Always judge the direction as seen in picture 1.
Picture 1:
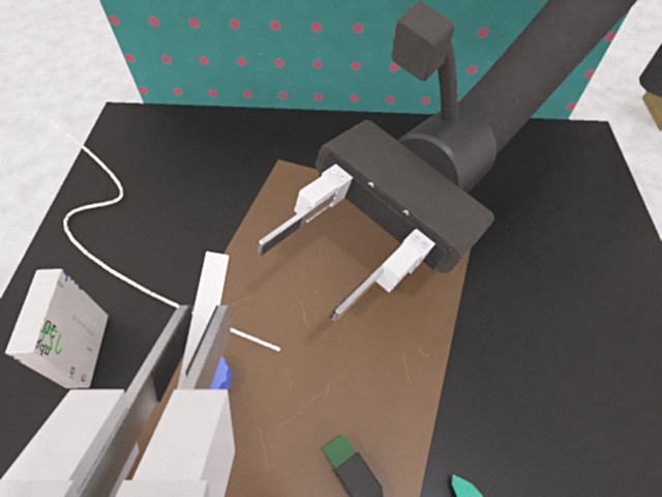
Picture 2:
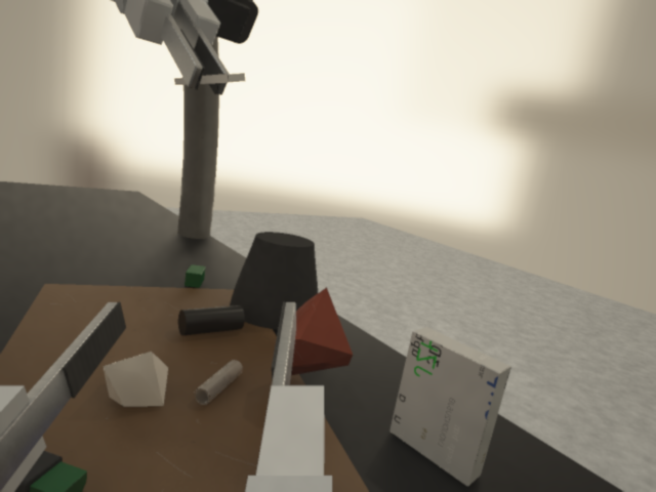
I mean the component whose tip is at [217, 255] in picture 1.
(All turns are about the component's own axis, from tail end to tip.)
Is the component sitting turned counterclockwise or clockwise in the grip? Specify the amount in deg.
clockwise, 17°
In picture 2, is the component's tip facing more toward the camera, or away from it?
toward
